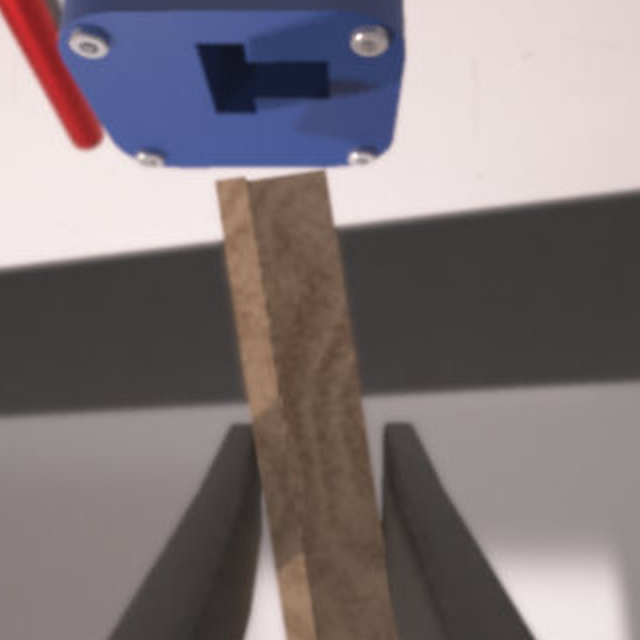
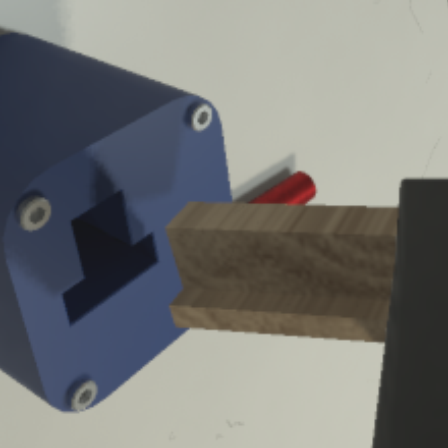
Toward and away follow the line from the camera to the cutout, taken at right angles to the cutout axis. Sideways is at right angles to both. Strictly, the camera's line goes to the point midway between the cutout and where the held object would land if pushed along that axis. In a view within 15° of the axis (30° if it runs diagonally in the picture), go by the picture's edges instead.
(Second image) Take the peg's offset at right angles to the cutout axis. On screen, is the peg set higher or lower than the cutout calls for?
higher
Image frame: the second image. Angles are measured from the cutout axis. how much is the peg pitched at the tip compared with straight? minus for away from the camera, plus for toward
+4°
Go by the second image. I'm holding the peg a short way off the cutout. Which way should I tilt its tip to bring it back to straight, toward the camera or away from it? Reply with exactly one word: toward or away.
away
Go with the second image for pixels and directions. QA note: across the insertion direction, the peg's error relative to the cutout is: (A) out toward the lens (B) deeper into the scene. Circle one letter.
B
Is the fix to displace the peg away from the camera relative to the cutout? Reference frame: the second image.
No
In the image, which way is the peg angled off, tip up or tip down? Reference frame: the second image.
Tip down
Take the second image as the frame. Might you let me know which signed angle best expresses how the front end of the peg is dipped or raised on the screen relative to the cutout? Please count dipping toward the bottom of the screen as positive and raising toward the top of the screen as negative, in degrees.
+19°
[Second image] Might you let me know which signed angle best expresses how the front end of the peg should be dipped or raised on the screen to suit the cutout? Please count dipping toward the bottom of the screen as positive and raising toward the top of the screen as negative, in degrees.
-19°
